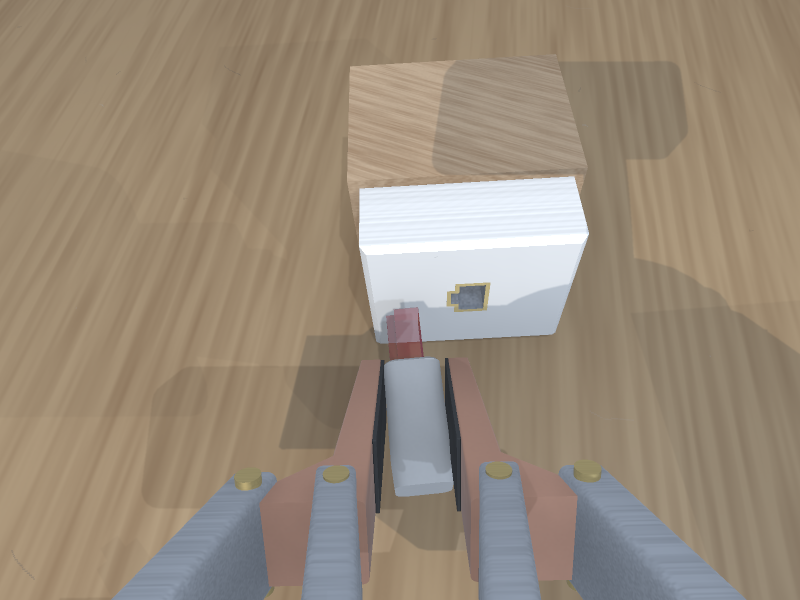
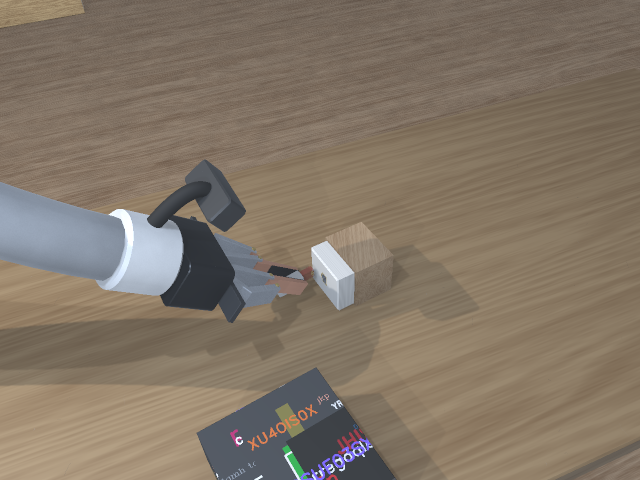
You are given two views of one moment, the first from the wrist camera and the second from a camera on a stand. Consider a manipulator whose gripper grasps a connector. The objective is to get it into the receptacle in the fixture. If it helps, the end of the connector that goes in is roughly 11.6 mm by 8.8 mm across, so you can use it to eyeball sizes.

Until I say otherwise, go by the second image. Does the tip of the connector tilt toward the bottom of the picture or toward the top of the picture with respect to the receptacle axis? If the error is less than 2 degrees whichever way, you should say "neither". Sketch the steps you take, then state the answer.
Tip at [312, 270]
10 mm back along its center line: [305, 275]
If it were straight, that would be at [304, 274]
The difference has a component of 0.7 px toward the bottom of the picture
At about 0.9 px/mm, that's 0.7 / 0.9 = 0.8 mm
Its tail end leans asin(0.8 / 10) = 5° that way, so its tip points toward the top of the picture
=> up
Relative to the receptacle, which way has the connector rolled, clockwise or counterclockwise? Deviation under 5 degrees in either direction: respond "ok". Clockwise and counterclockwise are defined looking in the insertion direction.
ok
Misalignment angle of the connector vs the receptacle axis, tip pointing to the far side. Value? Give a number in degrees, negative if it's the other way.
-1
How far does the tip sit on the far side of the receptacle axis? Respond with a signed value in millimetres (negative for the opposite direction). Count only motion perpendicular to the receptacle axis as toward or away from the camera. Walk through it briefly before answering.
The second image: tip at [312, 270], receptacle at [324, 279]
The first image: tip at [406, 317], receptacle at [471, 297]
Let g be the gap along the axis, d the offset away from the second image's camera, and s the offset downward in the second image
s ≈ -13.8 mm
In the second image it looks 8.3 mm out along the axis: 0.95 g + 0.32 d = 8.3
In the first image it looks -18.6 mm across the axis (right is positive): -0.71 d + 0.71 s = -18.6
Solving: g = 4.6 mm, d = 12.4 mm
=> 12.4
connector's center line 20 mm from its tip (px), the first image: [413, 385]
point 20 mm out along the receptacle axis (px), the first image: [479, 362]
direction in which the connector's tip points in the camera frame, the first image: [-0.09, -0.87, 0.49]
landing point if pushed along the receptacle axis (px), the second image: [316, 269]
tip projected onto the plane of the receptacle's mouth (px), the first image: [405, 303]
